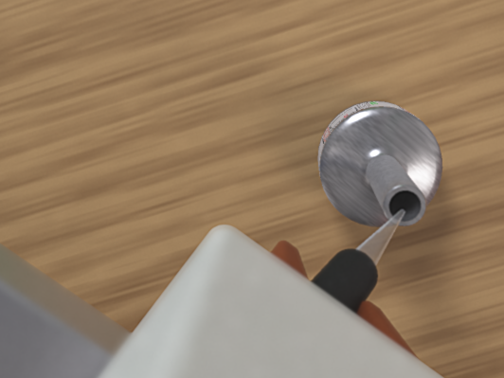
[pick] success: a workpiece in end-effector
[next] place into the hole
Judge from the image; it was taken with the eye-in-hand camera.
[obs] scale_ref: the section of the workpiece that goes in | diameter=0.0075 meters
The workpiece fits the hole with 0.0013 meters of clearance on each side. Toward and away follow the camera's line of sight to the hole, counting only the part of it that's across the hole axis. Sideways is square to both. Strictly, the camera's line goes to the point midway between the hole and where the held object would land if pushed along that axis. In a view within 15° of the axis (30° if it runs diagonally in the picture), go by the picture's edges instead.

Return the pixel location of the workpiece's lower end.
x=402, y=211
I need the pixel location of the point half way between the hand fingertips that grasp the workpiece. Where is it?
x=319, y=290
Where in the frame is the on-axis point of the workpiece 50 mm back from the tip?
x=352, y=273
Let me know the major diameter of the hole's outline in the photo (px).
32 px
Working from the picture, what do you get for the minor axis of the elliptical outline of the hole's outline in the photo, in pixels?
31 px
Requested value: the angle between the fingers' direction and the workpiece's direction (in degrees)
23 degrees
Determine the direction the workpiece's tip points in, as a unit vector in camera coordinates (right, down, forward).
[0.39, -0.19, 0.90]
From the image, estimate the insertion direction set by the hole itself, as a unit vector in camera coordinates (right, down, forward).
[0.00, -0.17, 0.99]
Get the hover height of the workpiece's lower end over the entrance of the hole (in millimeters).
1.9 mm
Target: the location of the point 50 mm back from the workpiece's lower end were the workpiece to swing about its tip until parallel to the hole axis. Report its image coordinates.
x=438, y=272
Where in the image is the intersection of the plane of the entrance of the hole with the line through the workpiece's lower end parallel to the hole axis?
x=401, y=210
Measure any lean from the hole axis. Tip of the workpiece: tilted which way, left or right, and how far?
20° to the right
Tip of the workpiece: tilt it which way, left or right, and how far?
20° to the left
